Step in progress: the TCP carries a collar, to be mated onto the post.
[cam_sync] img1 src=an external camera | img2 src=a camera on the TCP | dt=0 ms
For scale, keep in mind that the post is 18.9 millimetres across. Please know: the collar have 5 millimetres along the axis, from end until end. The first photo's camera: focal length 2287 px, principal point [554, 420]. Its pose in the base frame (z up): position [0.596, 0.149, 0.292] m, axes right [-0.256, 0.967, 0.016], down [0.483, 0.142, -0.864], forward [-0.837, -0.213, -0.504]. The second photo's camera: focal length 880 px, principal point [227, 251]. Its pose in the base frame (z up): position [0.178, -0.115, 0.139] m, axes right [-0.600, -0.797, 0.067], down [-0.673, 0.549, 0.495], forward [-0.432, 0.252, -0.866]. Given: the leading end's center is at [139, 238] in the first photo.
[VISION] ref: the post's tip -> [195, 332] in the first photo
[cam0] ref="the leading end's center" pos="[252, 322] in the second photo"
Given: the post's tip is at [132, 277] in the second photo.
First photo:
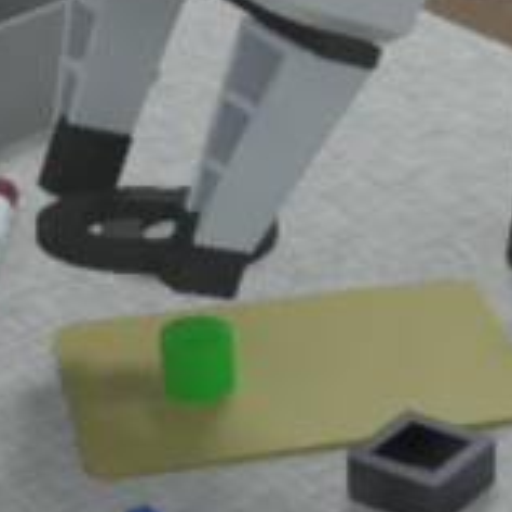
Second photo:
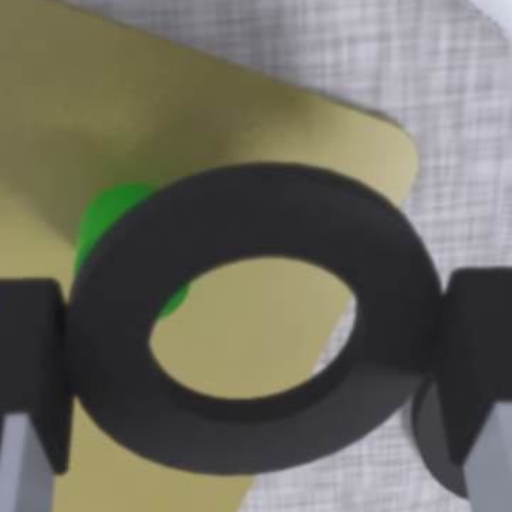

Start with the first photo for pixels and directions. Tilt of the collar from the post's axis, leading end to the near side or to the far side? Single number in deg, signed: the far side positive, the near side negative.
-6
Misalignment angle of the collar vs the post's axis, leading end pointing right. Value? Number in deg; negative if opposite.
-3
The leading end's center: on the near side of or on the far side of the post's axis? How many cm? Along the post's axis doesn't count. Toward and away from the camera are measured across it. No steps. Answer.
1.31 cm to the far side
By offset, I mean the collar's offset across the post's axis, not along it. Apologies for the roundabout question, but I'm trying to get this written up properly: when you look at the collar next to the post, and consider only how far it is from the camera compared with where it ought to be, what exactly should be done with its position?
Move it closer to the camera
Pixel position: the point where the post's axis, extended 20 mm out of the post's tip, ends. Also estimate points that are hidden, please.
[190, 261]
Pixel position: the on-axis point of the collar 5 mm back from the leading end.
[138, 219]
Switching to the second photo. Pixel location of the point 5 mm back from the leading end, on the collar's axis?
[258, 345]
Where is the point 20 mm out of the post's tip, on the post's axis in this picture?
[128, 350]
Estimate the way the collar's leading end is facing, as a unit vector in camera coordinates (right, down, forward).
[-0.13, -0.57, 0.81]
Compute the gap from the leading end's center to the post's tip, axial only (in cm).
2.09
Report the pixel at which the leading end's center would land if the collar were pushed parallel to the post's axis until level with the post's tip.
[240, 247]
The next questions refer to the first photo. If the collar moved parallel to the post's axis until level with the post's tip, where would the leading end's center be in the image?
[145, 312]
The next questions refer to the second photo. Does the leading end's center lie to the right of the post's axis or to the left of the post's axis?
Right
